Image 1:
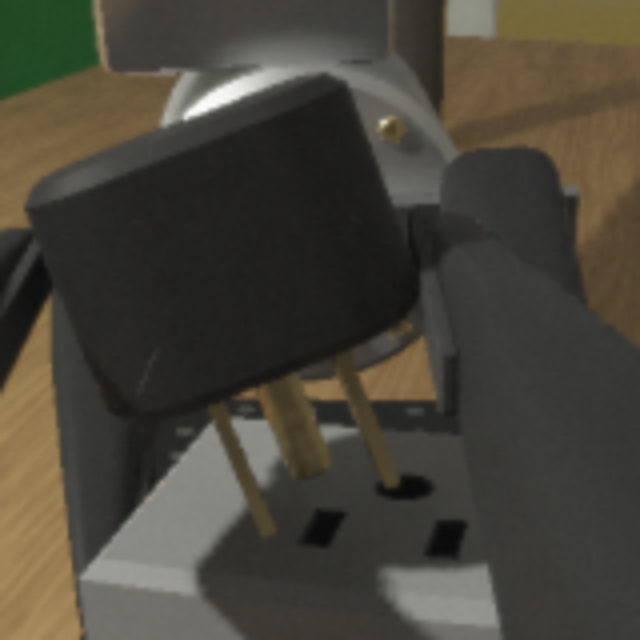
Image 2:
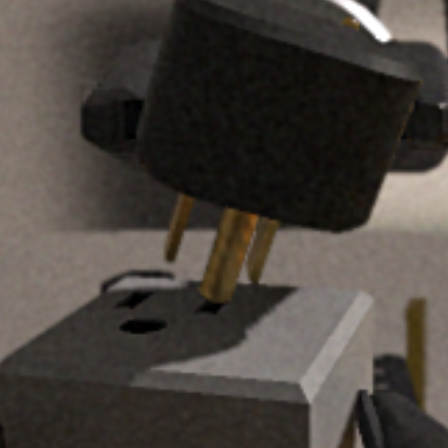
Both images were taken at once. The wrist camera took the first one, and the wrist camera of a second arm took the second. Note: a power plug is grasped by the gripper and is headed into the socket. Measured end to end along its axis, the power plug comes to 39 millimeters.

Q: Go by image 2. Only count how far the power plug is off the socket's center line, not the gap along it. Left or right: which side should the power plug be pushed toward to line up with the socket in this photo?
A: left
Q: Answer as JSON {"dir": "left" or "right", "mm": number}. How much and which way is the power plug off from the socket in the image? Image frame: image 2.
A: {"dir": "right", "mm": 8}
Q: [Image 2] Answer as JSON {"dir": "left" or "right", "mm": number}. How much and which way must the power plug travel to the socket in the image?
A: {"dir": "left", "mm": 8}
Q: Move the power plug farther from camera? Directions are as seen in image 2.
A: No
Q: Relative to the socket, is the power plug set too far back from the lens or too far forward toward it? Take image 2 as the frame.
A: Too far back from the lens, 1 mm.
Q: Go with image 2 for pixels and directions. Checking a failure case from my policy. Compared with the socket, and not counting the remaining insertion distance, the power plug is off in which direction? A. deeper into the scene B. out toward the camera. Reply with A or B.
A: A
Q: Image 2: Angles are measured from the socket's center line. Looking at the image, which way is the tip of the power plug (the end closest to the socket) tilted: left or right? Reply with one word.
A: left
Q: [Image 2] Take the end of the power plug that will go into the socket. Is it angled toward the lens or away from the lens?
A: Away from the lens
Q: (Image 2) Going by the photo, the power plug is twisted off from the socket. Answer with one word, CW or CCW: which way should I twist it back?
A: CW
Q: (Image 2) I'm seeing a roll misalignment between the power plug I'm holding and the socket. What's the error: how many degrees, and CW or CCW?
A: 24° CCW
